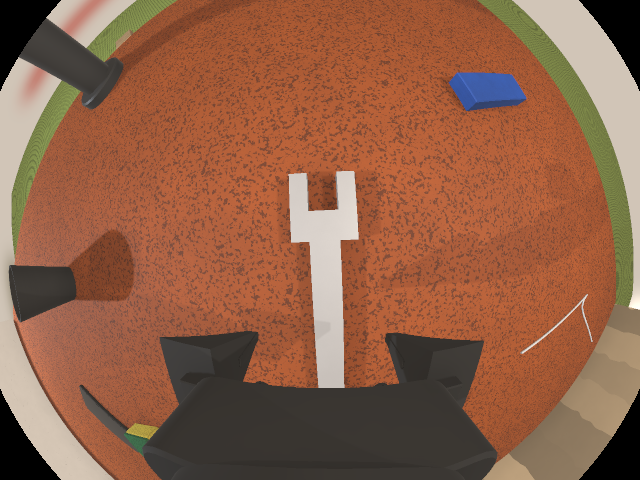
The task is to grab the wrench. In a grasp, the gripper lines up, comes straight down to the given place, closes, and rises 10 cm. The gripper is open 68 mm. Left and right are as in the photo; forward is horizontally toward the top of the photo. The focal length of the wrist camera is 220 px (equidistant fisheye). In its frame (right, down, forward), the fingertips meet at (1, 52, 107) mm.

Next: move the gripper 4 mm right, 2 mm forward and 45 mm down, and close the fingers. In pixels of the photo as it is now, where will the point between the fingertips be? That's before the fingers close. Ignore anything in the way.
(328, 308)

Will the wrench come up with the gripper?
Yes.

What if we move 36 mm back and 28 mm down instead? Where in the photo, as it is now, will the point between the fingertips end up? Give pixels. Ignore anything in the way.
(321, 366)

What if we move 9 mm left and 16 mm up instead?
(301, 353)
